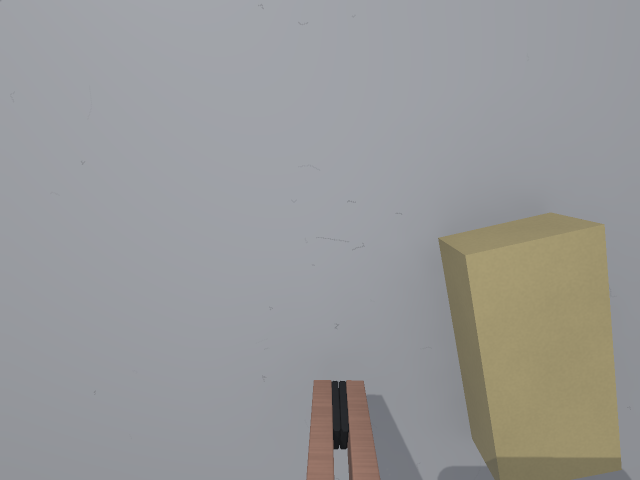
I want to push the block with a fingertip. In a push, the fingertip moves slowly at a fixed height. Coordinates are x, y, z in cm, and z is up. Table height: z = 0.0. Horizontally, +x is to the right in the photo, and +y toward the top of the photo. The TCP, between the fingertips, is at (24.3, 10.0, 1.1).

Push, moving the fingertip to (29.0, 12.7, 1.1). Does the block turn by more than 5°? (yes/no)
yes

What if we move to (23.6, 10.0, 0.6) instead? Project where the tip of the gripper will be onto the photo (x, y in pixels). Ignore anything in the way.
(315, 380)

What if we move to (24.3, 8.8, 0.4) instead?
(336, 411)

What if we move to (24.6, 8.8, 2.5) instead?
(351, 461)
